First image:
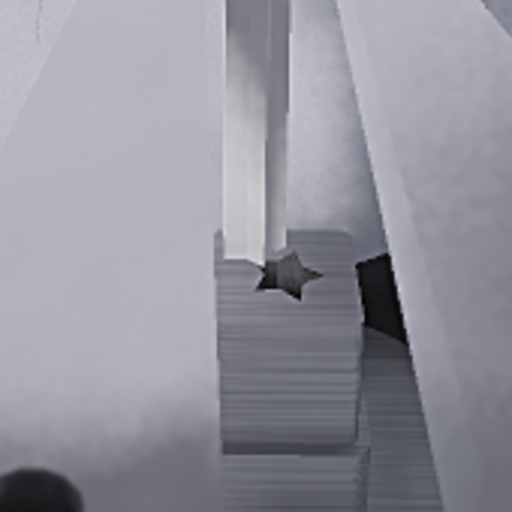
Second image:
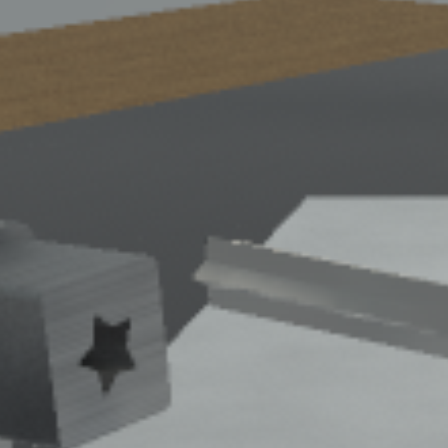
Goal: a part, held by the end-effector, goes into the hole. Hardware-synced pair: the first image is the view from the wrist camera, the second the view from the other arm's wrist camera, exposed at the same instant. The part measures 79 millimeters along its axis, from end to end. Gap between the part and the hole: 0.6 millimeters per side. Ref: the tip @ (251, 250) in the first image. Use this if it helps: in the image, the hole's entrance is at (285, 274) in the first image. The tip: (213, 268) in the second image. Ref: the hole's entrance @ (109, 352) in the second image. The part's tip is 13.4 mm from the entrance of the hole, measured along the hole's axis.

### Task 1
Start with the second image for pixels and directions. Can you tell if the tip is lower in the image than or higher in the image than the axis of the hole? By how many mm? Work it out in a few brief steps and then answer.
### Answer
Tip at (213, 268), hole at (109, 352)
Gap along the axis ≈ 13.4 mm
Pushed straight in, it lands at (130, 256)
Its miss has a component of 97.5 px up in the image
Scale that way ≈ 7.67 px/mm
Offset = 97.5 / 7.67 = 12.7 mm
Answer: 12.7 mm higher
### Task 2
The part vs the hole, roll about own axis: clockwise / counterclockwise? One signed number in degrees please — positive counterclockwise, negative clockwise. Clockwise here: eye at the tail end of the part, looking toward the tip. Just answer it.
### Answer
+1
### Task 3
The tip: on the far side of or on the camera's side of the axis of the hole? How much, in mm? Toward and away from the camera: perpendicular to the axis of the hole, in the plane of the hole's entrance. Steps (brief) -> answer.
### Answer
The second image: tip at (213, 268), hole at (109, 352)
The first image: tip at (251, 250), hole at (285, 274)
Let g be the gap along the axis, d the offset away from the second image's camera, and s the offset downward in the second image
s ≈ -12.7 mm
In the second image it looks 11.2 mm out along the axis: 0.76 g + 0.65 d + 0.02 s = 11.2
In the first image it looks -5.0 mm across the axis (right is positive): -0.97 d + 0.25 s = -5.0
Solving: g = 13.5 mm, d = 1.9 mm
Answer: 1.9 mm to the far side
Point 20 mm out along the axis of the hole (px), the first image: (288, 163)
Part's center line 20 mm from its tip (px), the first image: (252, 124)
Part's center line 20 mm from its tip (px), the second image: (343, 295)
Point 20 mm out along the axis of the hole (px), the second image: (234, 371)
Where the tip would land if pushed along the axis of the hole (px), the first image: (249, 327)
